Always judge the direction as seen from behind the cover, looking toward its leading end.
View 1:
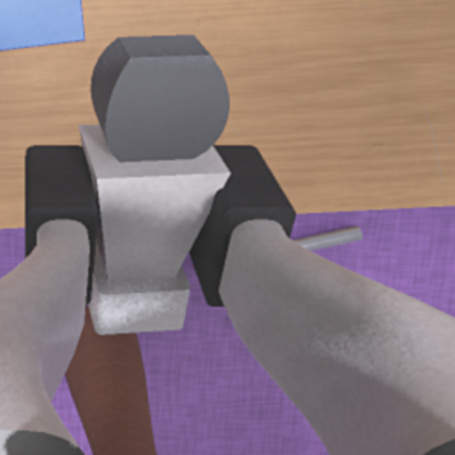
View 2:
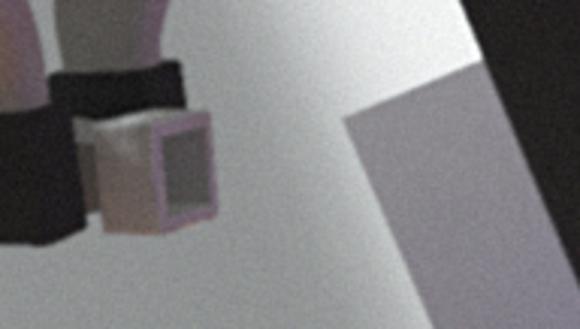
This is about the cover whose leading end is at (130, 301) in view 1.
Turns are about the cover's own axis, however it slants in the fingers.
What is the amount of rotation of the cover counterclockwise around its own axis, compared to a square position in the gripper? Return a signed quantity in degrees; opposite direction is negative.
5
